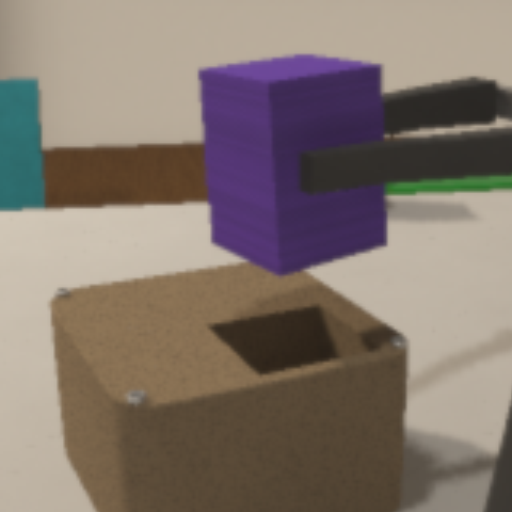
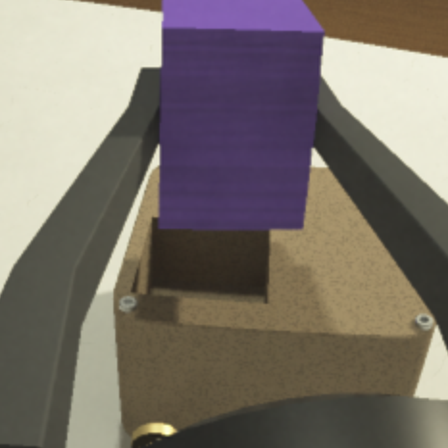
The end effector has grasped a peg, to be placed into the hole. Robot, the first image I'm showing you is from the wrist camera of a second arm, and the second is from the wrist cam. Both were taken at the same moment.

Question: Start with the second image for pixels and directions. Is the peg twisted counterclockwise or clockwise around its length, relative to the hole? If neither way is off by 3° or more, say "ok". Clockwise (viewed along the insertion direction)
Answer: counterclockwise
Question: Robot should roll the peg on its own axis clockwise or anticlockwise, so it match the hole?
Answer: clockwise
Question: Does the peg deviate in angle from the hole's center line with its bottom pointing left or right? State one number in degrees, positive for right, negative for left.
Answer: -1
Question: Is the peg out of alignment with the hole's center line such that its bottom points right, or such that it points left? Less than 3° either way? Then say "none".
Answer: none
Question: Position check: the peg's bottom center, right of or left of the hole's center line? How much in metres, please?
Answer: 0.005 m right
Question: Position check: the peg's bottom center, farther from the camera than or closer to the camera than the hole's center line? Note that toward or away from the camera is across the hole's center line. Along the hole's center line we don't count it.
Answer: closer
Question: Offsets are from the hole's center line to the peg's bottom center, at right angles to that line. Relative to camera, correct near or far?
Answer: Far
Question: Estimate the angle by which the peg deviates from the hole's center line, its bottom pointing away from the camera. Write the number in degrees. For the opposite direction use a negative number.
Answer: -3
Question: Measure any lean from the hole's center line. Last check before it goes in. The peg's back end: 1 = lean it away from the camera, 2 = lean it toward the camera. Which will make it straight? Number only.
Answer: 2
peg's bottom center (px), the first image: [298, 244]
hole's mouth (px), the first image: [291, 337]
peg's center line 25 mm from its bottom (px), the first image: [293, 159]
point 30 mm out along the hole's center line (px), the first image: [291, 237]
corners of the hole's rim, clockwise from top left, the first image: [206, 325], [319, 304], [382, 349], [259, 375]
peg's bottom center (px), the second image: [226, 193]
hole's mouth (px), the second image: [205, 257]
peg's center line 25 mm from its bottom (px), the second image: [231, 108]
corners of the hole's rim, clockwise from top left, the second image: [151, 216], [270, 224], [267, 303], [130, 292]
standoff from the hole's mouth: 0.026 m
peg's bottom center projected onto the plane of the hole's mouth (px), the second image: [222, 268]
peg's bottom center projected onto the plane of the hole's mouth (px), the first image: [297, 327]
